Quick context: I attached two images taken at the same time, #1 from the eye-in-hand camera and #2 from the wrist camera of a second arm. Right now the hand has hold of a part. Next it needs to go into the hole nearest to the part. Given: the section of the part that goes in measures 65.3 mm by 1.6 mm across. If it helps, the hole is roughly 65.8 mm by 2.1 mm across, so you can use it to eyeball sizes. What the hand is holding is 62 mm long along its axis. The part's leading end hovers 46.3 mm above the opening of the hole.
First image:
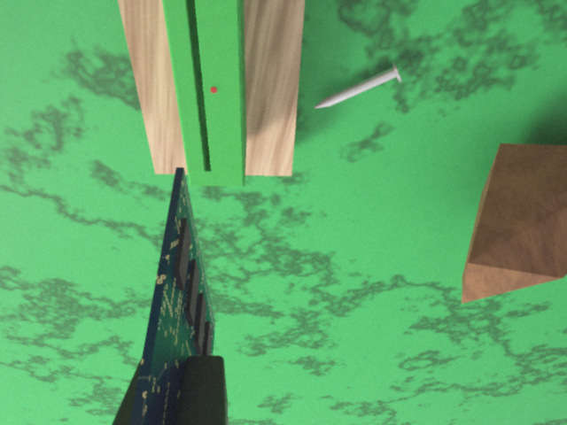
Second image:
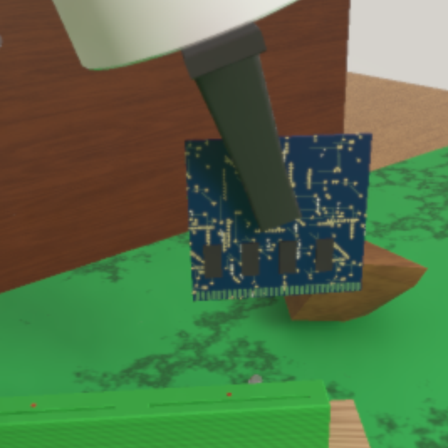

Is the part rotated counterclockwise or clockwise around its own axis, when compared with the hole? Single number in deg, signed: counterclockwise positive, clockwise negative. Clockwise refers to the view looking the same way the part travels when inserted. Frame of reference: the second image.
2
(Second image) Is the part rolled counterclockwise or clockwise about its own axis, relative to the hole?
counterclockwise
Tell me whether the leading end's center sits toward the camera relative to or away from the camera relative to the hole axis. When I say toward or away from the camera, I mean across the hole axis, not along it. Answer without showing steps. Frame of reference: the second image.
away
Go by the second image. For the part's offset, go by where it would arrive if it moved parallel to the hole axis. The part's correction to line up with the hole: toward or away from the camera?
Toward
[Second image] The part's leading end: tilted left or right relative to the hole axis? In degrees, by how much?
0°
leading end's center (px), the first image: (199, 259)
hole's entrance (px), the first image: (199, 89)
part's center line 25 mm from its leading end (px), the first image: (189, 350)
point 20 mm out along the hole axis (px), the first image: (192, 133)
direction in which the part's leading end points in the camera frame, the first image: [-0.02, -0.75, 0.66]
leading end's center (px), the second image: (277, 295)
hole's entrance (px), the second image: (229, 400)
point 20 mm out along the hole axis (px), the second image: (228, 359)
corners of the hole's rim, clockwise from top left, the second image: (150, 403), (307, 394), (307, 397), (150, 406)
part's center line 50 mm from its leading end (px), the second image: (279, 169)
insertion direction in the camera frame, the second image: [0.00, 0.87, 0.49]
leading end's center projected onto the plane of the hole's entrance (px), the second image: (276, 394)
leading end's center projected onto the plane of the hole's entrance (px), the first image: (213, 141)
